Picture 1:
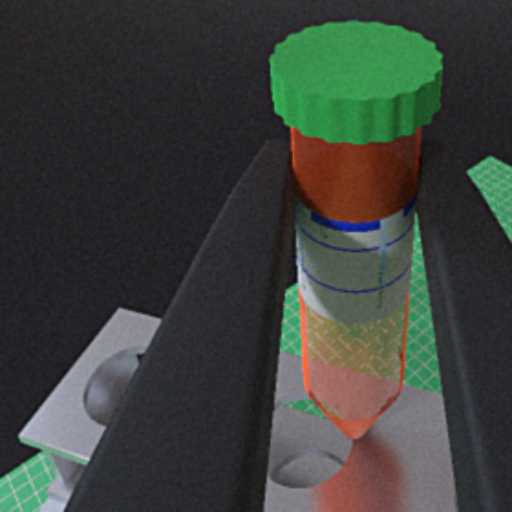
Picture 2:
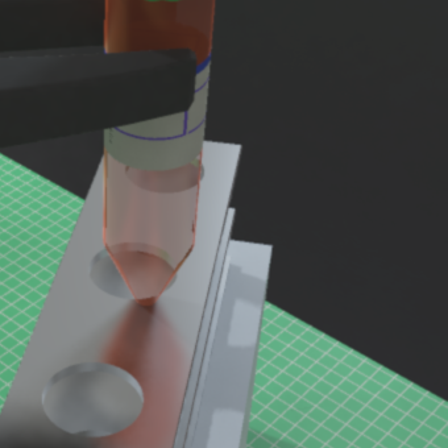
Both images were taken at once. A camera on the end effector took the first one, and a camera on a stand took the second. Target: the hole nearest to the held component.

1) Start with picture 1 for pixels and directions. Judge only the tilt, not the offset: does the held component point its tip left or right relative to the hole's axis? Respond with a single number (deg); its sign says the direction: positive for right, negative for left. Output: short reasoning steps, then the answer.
Tip at [353, 427]
50 mm back along its center line: [354, 308]
If it were straight, that would be at [346, 308]
The difference has a component of 7.7 px right
At about 3.93 px/mm, that's 7.7 / 3.93 = 2.0 mm
Its rear end leans asin(2.0 / 50) = 2° that way, so its tip points left
Final answer: -2

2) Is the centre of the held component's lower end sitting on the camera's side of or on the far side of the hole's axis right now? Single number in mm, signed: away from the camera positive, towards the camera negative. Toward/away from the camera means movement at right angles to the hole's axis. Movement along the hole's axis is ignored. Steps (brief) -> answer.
Picture 1: tip at [353, 427], hole at [302, 436]
Picture 2: tip at [146, 298], hole at [133, 269]
Let g be the gap along the axis, d the offset away from picture 1's camera, and s the offset to the right in picture 1
s ≈ 14.8 mm
In picture 1 it looks -0.1 mm out along the axis: 0.53 g + 0.84 d - 0.05 s = -0.1
In picture 2 it looks -8.9 mm out along the axis: 0.77 g + 0.16 d - 0.62 s = -8.9
Solving: g = 0.2 mm, d = 0.6 mm
Final answer: +0.6
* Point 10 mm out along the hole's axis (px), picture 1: [300, 415]
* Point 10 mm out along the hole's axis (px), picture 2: [133, 245]
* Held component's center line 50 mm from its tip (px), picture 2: [151, 171]
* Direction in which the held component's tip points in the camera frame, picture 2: [0.03, 0.76, 0.65]
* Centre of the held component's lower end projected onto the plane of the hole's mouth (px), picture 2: [146, 298]
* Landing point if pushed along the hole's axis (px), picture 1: [353, 428]

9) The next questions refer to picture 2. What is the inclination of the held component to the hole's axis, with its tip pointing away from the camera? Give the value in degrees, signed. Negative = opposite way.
+2

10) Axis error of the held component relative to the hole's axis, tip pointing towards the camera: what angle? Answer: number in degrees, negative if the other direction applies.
-2
